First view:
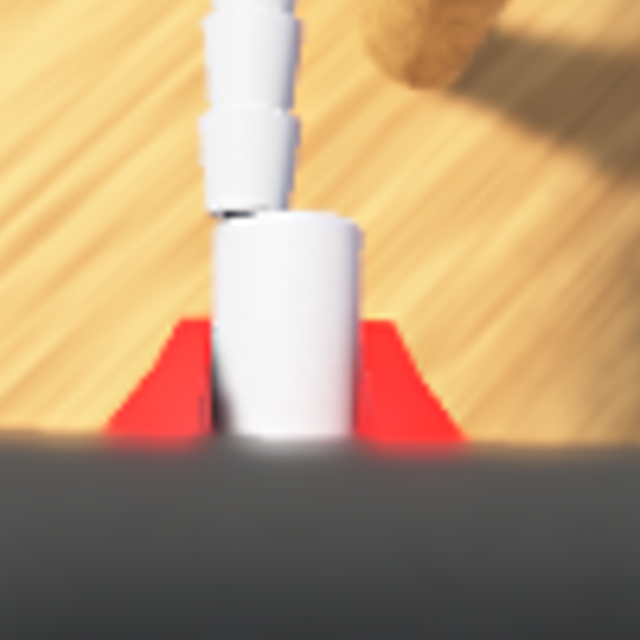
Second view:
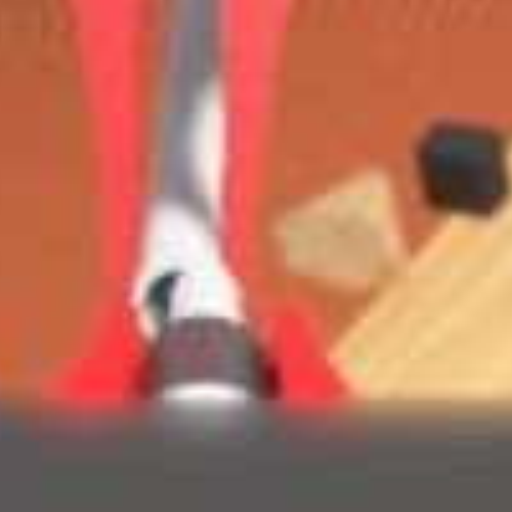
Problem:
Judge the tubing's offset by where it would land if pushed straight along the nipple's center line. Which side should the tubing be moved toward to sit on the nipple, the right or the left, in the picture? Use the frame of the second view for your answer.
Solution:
right

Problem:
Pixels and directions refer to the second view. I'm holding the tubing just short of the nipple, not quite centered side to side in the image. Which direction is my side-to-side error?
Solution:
Leftward.

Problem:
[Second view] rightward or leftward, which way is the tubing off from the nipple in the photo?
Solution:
leftward

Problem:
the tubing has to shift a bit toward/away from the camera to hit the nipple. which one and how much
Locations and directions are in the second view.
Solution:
toward, 2.2 mm

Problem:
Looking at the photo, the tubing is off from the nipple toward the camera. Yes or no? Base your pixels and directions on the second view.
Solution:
No

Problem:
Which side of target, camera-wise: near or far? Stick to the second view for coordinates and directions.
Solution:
Far.
